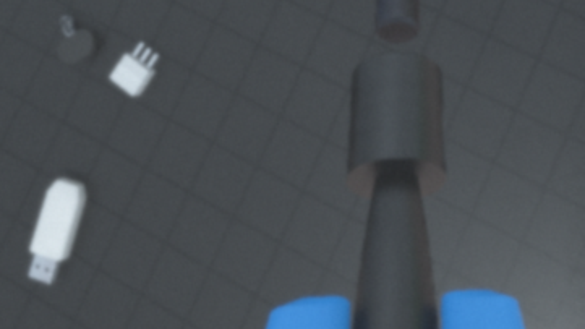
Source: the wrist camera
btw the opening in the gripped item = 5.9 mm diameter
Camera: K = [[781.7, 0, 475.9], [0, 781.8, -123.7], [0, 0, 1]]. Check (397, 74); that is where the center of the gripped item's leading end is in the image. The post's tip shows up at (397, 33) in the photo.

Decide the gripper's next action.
It's lined up and straight, so push it straight on.
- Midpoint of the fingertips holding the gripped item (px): (395, 306)
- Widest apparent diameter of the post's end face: 37 px
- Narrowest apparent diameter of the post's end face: 21 px
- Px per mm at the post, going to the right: 8.4
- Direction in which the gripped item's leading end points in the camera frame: [-0.07, -0.70, 0.71]
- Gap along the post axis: 0.57 cm
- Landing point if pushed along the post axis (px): (397, 33)
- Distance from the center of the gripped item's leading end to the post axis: 0.00 cm
